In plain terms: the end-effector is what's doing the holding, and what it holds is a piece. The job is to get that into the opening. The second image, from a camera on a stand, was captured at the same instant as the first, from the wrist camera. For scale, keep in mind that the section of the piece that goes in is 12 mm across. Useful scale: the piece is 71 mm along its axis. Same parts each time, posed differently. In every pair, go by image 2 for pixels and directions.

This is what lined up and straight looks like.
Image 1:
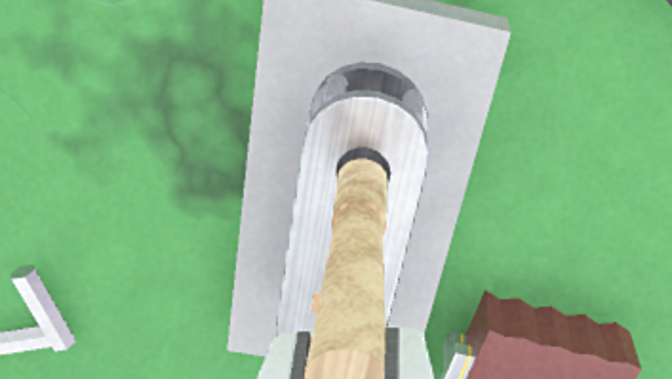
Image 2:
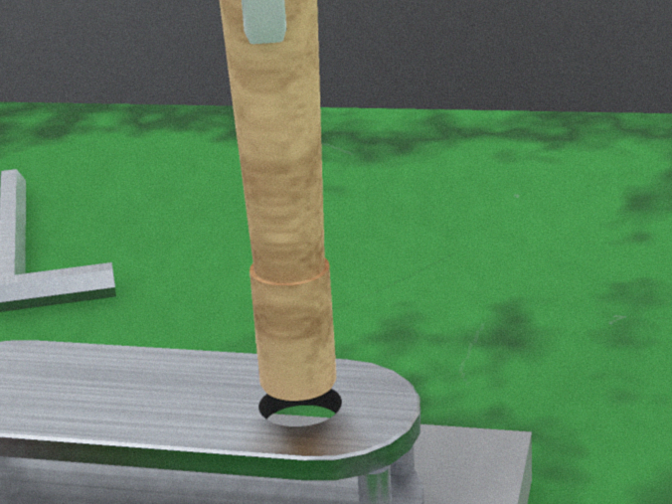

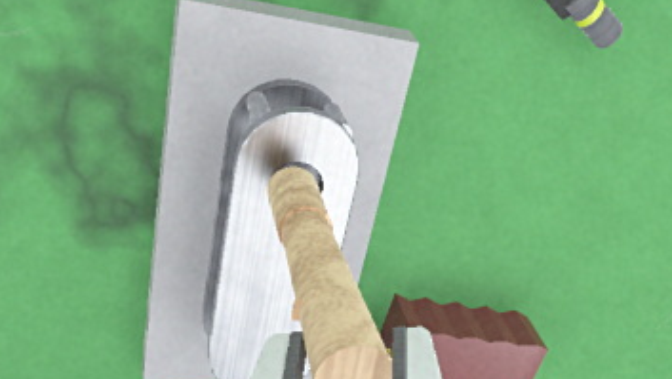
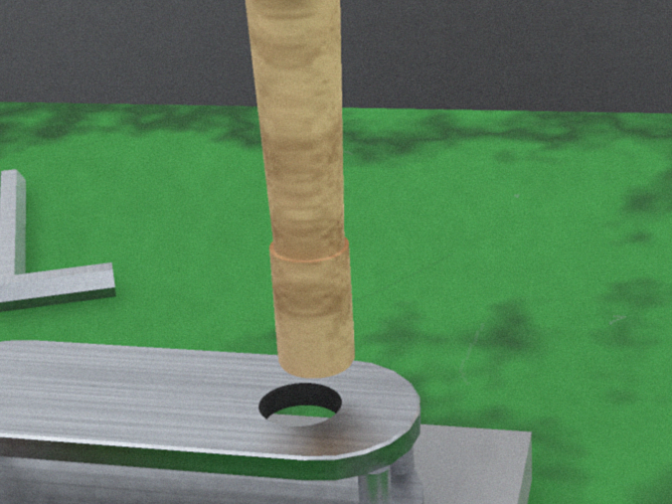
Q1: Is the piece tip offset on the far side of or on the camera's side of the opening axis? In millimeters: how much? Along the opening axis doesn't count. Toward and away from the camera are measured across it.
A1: 2 mm to the far side

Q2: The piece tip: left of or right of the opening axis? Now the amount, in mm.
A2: 3 mm right
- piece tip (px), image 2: (316, 360)
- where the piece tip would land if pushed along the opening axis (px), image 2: (319, 396)

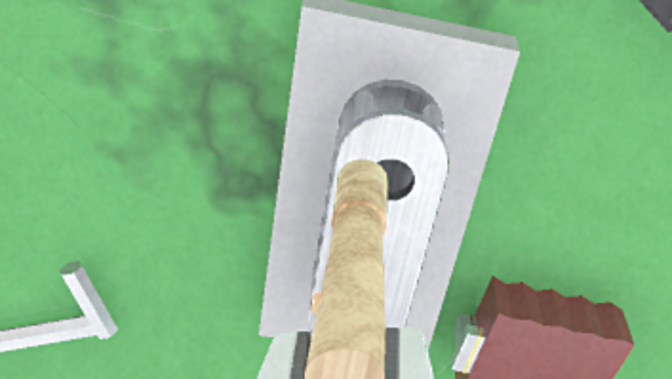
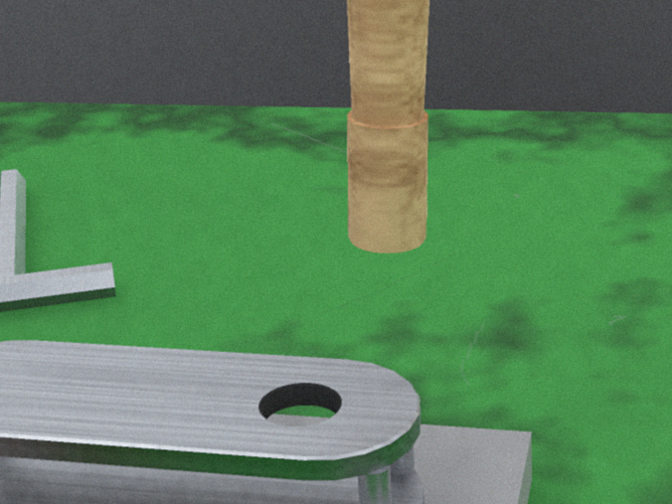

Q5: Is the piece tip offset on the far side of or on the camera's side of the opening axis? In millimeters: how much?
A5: 6 mm to the far side

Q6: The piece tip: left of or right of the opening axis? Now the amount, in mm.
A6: 15 mm right
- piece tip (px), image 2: (387, 238)
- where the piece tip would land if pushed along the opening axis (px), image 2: (393, 377)

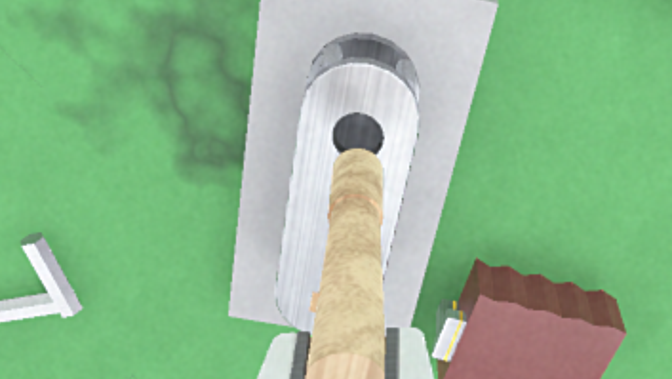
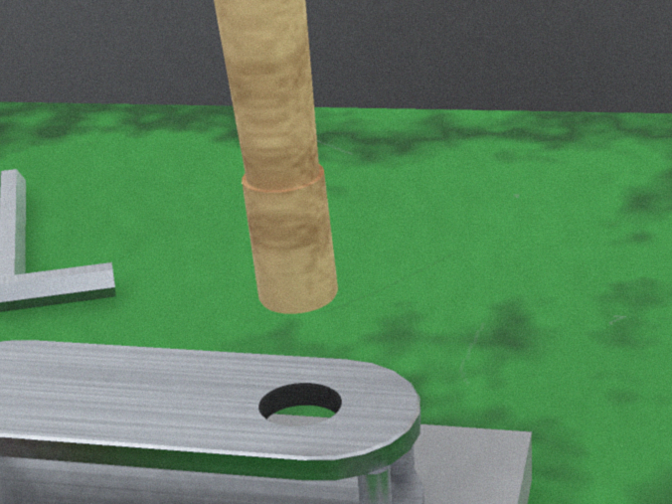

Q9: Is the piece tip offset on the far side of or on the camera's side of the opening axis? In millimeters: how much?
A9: 1 mm to the camera's side

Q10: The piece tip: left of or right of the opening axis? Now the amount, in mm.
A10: 1 mm right
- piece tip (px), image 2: (298, 295)
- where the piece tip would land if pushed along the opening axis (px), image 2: (307, 406)

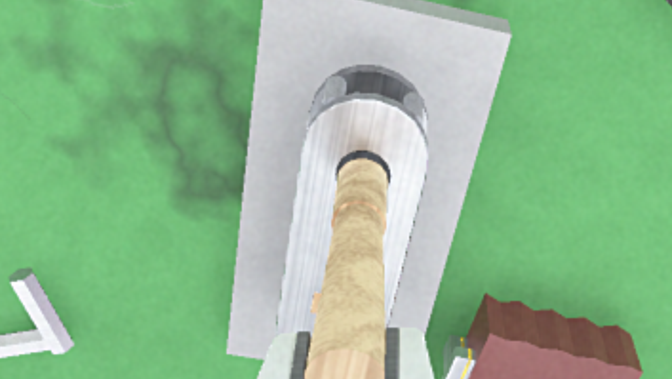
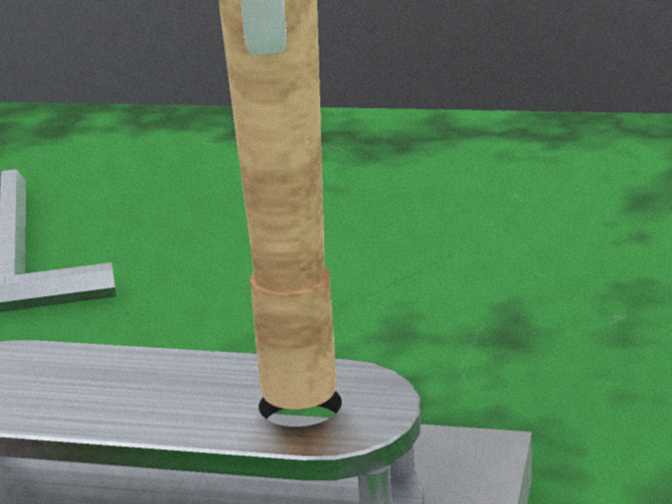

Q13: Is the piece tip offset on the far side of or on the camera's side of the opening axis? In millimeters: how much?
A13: 0 mm

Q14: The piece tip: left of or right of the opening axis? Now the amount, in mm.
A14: 0 mm
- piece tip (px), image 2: (298, 389)
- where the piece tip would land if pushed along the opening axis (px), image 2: (299, 403)

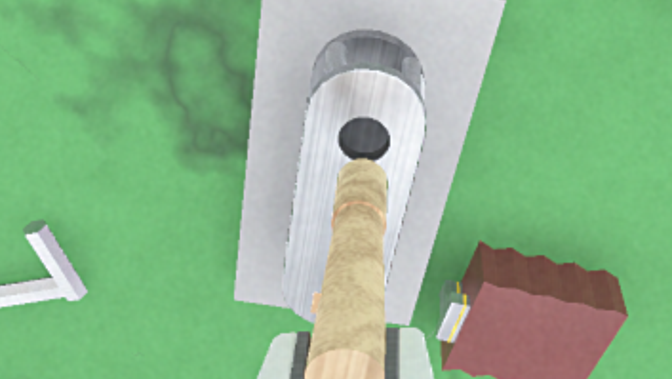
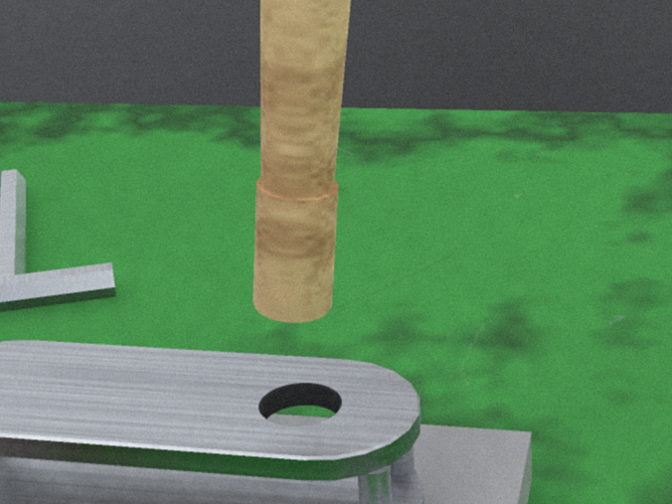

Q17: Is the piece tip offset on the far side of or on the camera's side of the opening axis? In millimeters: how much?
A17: 0 mm

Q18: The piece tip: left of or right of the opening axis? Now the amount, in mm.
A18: 0 mm
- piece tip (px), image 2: (292, 305)
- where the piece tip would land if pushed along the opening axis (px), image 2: (300, 404)
